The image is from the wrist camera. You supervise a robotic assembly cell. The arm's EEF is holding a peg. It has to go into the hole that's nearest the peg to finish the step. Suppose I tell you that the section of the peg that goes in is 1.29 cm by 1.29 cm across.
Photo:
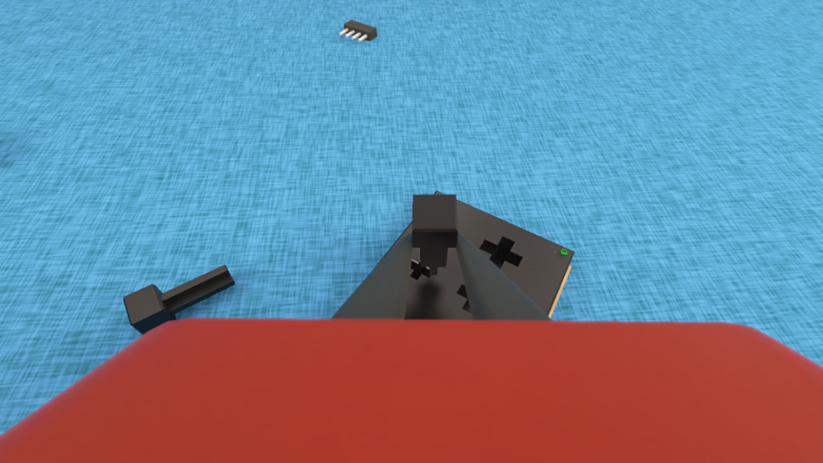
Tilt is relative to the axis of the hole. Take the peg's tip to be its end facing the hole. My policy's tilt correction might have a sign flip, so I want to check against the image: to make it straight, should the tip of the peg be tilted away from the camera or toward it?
The tip should be tilted toward the camera.

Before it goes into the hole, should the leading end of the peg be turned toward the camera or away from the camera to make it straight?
toward

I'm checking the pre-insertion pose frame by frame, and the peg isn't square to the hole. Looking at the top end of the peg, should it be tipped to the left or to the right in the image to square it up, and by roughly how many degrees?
To the right, about 3°

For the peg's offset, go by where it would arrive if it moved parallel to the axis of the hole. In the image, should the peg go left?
Yes

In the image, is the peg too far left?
No

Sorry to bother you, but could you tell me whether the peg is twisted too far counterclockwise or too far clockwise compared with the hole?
Counterclockwise

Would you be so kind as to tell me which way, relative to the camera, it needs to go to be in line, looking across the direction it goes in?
Away from the camera

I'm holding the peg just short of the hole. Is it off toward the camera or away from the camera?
It's off toward the camera.
